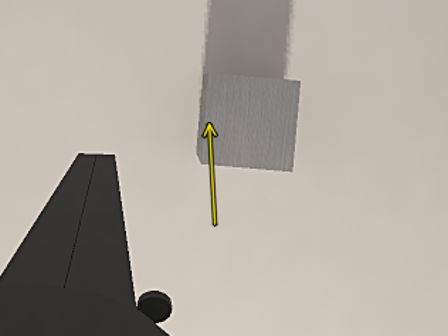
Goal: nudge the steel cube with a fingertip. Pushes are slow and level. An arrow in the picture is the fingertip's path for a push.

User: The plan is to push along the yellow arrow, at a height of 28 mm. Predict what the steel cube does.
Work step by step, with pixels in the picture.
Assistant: The push goes from (214, 224) to (209, 124).
In the picture, it goes mostly up.
The center of mass is at (244, 119).
The push's line passes left of the center of mass.
Pushing up, left of the center of mass, turns it clockwise.
Answer: It slides, and turns clockwise by about 30° (seen from above).
